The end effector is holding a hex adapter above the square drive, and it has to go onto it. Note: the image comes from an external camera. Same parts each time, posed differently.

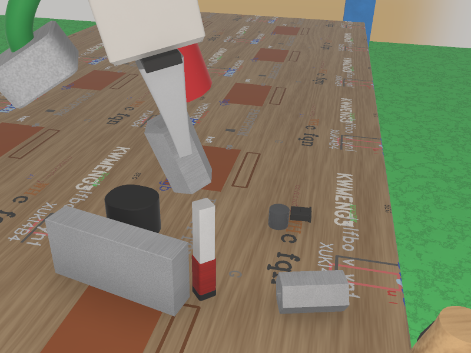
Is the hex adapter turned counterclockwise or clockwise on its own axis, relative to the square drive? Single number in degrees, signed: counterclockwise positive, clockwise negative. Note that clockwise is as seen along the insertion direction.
0

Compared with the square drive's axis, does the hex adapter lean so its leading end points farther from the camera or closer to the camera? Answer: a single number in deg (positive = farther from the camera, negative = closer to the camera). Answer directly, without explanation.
6

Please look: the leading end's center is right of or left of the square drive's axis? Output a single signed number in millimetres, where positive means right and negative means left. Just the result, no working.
-6.9

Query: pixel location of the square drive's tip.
[203, 203]

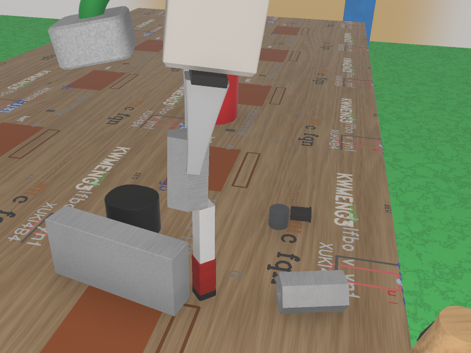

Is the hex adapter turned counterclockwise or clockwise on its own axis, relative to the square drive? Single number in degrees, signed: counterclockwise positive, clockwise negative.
5

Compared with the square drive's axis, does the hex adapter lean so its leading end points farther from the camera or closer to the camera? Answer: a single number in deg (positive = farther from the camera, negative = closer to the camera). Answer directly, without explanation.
-8

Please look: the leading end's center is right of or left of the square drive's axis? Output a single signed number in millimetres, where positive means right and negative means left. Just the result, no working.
-11.2

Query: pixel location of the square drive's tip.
[203, 203]
